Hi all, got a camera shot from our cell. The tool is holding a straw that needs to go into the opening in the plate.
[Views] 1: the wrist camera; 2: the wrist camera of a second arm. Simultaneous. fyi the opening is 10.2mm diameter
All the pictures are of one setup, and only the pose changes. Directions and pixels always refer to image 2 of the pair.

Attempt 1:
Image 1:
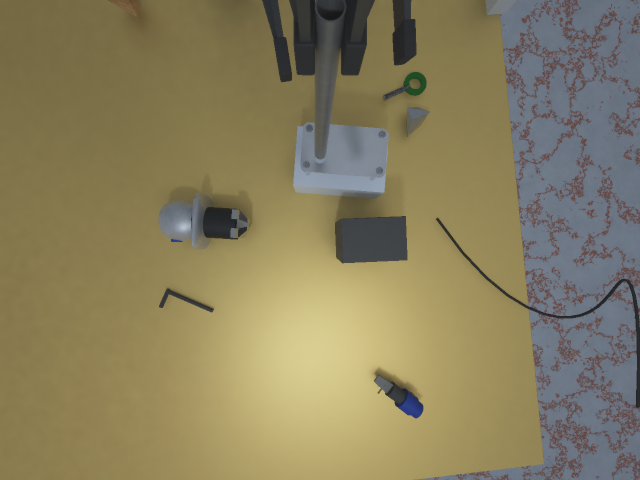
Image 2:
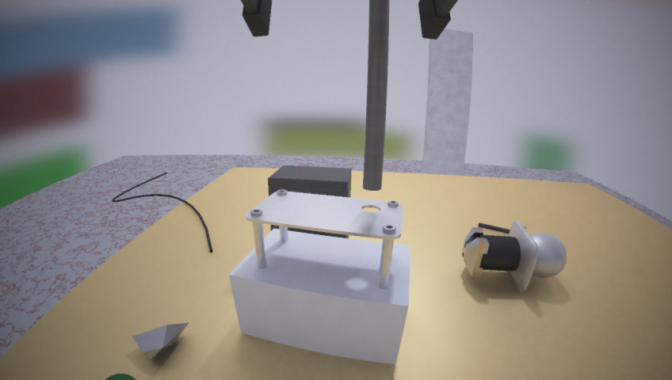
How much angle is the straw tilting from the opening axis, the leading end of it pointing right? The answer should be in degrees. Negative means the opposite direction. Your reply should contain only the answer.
0
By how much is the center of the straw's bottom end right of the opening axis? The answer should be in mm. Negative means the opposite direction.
0
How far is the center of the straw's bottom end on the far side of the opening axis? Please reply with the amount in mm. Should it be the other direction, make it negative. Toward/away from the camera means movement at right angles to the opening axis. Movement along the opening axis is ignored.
0

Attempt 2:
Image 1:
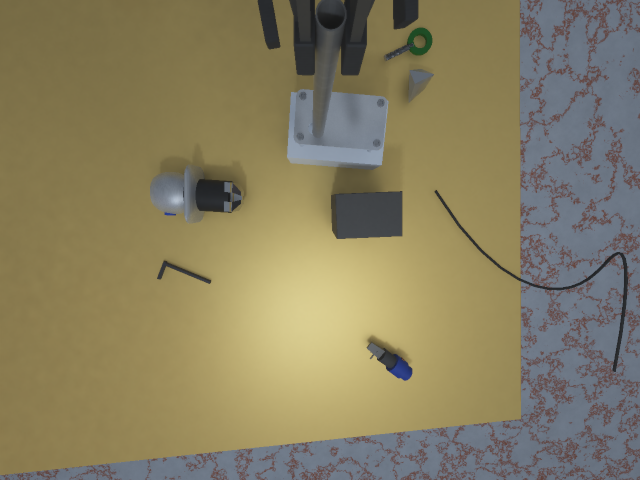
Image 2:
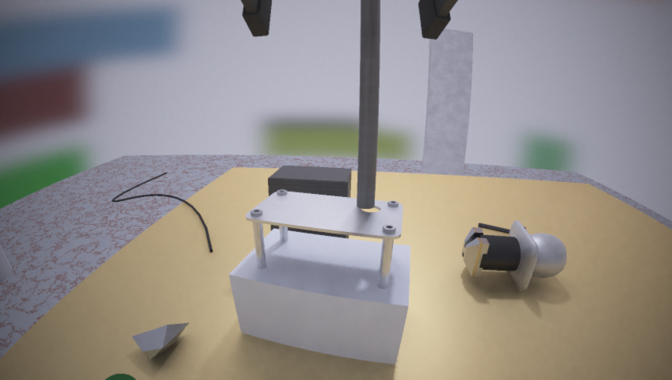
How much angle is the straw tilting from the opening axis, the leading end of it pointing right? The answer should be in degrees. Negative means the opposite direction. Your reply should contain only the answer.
1
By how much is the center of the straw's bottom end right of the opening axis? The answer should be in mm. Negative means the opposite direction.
-3
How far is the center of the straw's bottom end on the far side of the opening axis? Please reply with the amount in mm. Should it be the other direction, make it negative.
3

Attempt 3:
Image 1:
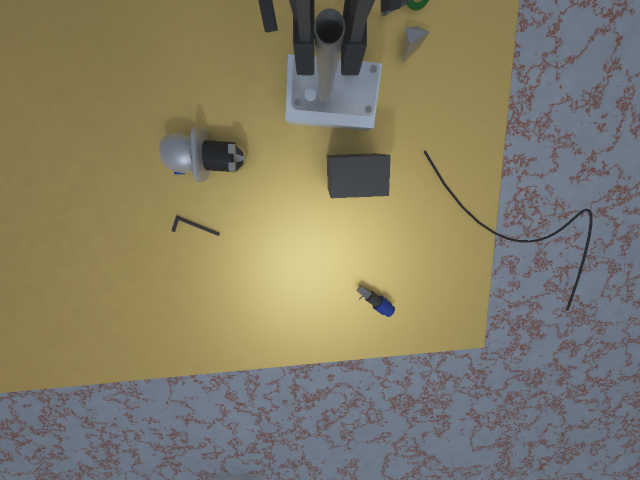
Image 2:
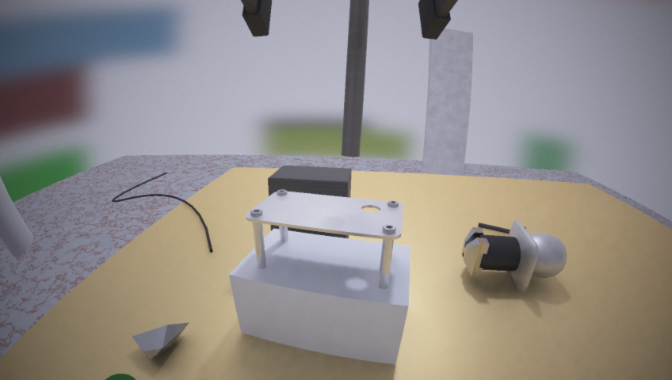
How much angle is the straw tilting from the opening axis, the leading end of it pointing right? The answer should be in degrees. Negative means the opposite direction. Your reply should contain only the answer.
-2
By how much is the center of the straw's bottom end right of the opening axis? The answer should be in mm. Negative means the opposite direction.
-12
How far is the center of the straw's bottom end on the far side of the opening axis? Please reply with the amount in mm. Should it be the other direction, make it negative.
5

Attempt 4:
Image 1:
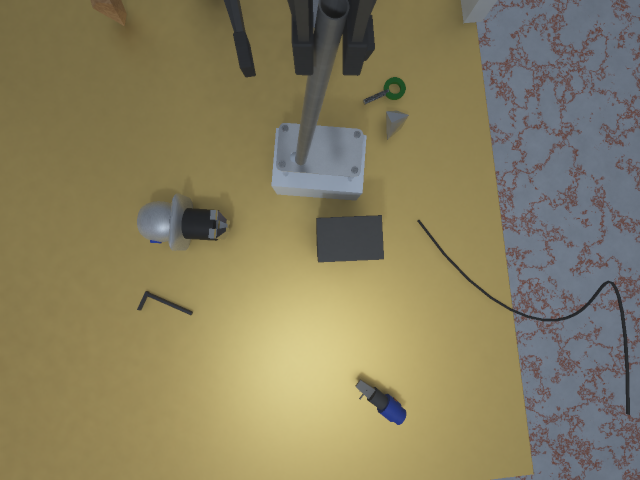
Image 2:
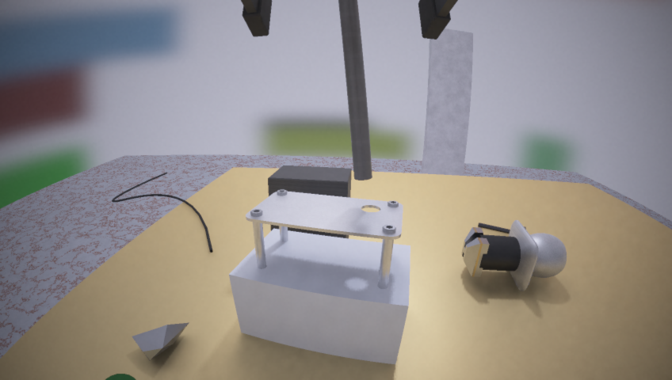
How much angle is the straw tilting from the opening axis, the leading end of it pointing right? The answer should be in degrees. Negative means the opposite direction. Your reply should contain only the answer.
7
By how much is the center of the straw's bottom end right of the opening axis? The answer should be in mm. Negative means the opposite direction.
-5
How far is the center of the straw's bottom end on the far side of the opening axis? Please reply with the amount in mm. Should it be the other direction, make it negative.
7

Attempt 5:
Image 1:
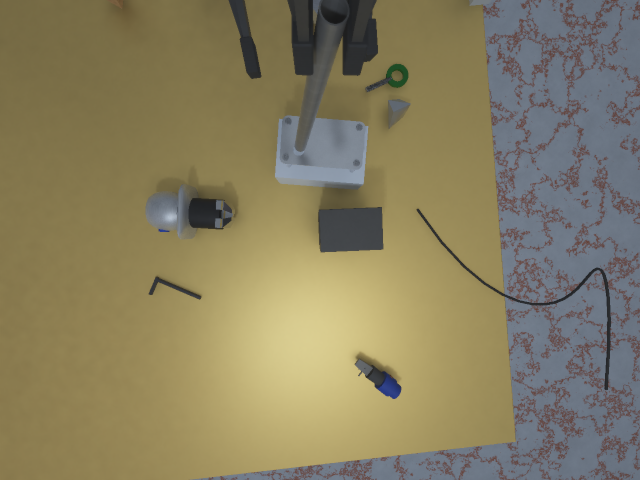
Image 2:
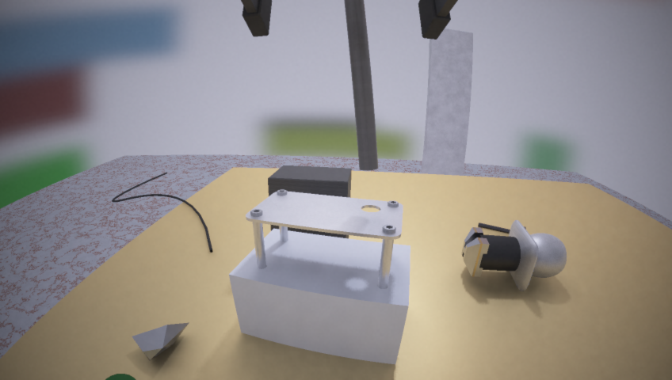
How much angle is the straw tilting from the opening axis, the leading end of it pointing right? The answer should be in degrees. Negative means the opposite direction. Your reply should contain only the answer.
7
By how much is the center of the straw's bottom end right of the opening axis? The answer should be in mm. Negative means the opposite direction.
-2
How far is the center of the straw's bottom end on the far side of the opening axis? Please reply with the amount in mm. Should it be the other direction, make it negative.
2

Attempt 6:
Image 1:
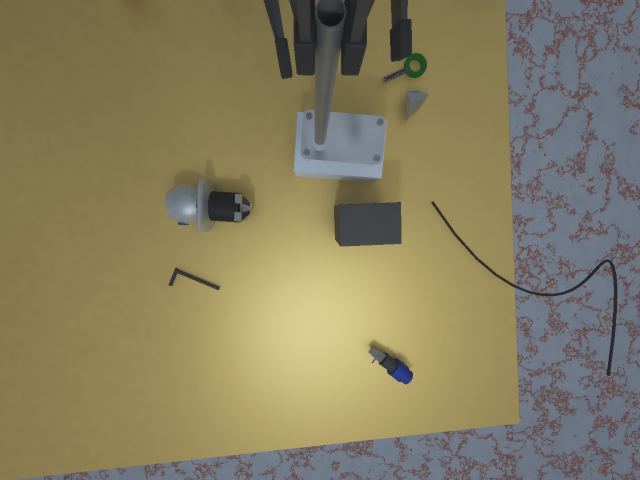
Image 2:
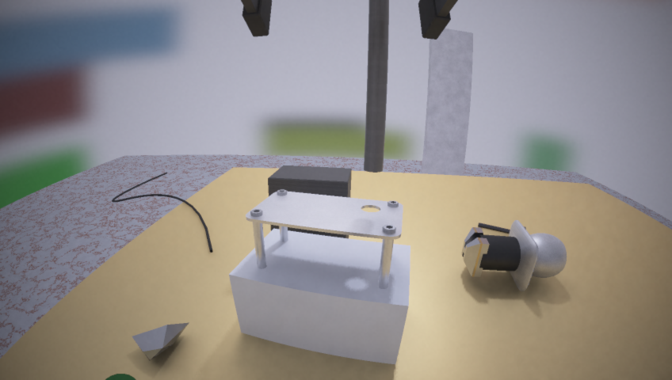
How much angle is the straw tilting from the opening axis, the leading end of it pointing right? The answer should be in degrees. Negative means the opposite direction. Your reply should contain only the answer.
0
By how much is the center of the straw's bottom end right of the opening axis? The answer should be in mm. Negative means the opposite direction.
0
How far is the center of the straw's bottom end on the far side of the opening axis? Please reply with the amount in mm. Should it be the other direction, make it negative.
0
